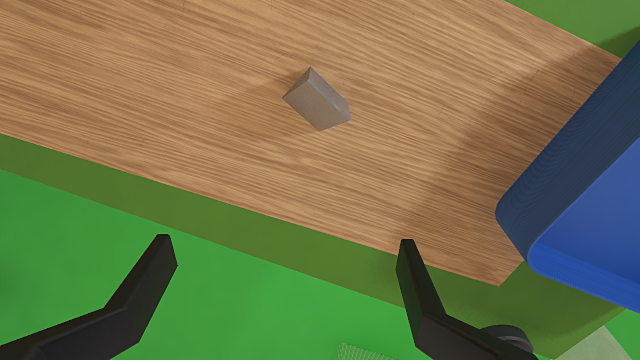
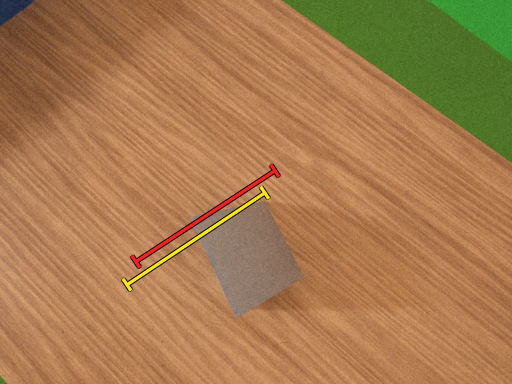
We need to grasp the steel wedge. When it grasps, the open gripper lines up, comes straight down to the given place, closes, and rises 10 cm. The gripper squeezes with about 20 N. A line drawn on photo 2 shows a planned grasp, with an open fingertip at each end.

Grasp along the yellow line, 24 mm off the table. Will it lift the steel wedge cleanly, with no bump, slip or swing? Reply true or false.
false
